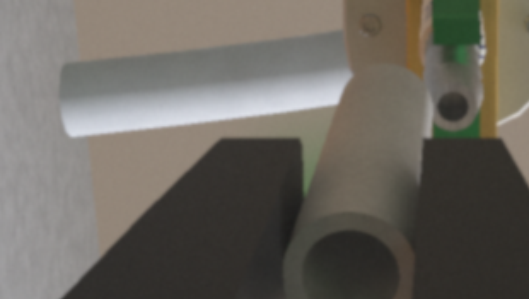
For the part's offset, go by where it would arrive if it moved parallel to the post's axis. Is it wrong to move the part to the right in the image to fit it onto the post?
No
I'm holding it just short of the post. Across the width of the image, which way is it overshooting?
To the left.
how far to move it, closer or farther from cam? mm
closer, 0.7 mm
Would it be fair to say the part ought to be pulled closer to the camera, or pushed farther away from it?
pulled
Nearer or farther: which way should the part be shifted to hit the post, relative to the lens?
Nearer
